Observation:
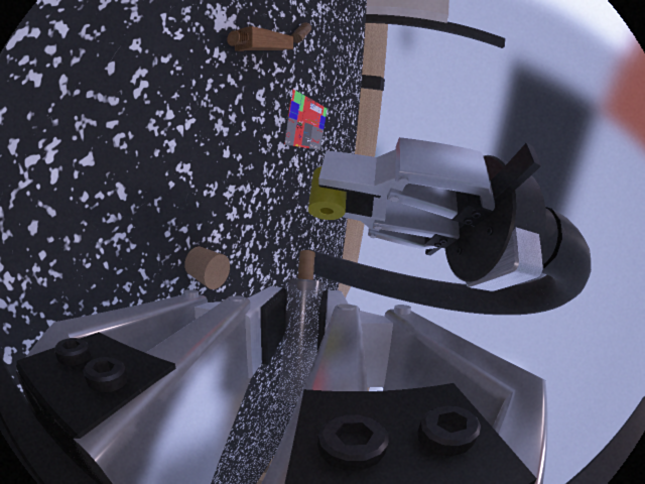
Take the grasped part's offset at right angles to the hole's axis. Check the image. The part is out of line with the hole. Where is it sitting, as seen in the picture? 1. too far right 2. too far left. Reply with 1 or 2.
2
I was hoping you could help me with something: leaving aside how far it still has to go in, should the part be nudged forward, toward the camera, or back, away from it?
back
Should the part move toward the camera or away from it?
away
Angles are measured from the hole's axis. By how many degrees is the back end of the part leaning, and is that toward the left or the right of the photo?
2°, toward the right.
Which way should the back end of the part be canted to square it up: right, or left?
It should be canted left.
